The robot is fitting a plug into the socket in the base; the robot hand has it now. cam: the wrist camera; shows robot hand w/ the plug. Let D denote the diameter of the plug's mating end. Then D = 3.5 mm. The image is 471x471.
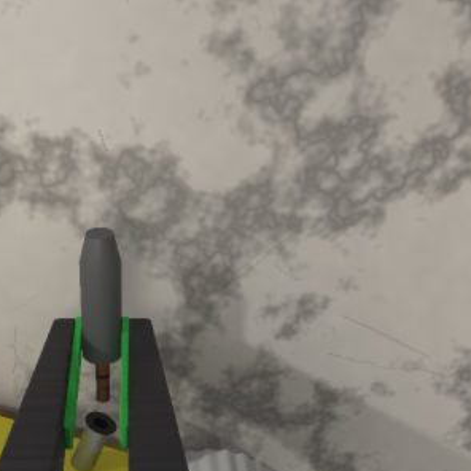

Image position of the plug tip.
x=103, y=400
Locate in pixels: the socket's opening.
x=100, y=423
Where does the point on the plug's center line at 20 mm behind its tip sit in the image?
x=101, y=332
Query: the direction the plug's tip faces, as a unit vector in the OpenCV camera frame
[0.00, 0.86, 0.50]
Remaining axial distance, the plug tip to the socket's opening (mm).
7.3 mm
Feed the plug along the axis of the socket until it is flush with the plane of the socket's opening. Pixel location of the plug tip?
x=93, y=421
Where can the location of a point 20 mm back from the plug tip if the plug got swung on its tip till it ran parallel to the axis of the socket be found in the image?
x=131, y=338
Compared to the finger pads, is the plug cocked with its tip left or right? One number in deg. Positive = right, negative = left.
0
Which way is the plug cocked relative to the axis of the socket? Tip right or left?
Right
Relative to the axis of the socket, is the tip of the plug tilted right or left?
Right
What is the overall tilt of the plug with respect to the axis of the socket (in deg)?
21
